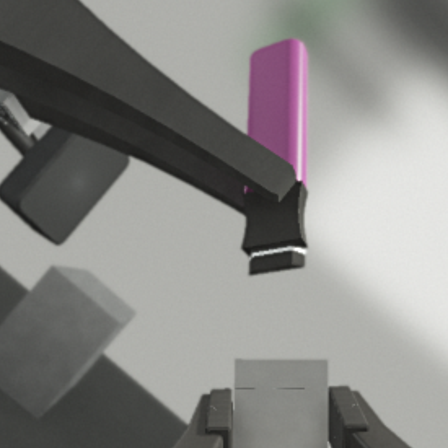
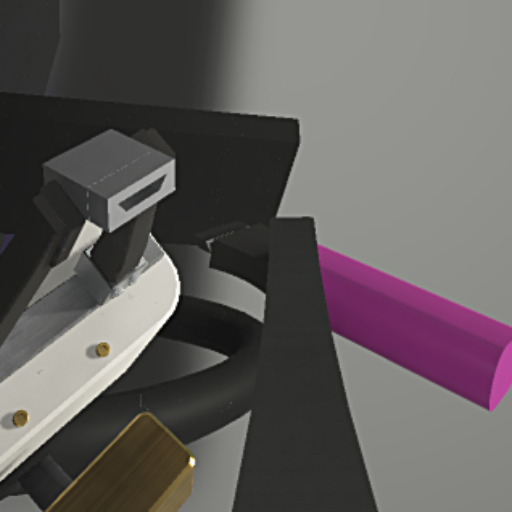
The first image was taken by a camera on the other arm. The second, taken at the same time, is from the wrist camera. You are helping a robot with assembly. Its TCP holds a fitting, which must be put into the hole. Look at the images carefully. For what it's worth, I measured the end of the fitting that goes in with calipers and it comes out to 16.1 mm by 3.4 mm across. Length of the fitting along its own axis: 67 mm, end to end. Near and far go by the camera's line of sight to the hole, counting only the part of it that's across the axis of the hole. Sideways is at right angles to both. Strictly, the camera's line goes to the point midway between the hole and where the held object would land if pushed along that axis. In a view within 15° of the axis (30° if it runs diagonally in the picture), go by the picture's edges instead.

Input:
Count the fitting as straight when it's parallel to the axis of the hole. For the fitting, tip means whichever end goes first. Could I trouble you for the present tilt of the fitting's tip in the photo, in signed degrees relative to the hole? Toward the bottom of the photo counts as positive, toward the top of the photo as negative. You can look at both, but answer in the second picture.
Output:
+2°
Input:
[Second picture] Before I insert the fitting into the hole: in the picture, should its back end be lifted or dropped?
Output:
Dropped
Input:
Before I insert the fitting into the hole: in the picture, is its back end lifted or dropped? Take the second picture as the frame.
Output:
Lifted
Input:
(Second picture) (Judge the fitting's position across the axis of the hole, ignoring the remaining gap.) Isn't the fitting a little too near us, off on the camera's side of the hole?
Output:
Yes
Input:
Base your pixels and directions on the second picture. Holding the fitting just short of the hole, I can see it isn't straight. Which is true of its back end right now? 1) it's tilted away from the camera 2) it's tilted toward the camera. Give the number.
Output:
2
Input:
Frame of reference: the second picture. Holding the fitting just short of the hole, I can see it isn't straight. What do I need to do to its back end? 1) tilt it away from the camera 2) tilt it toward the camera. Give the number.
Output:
1
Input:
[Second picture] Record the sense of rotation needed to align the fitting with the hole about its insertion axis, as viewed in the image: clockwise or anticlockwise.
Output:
anticlockwise
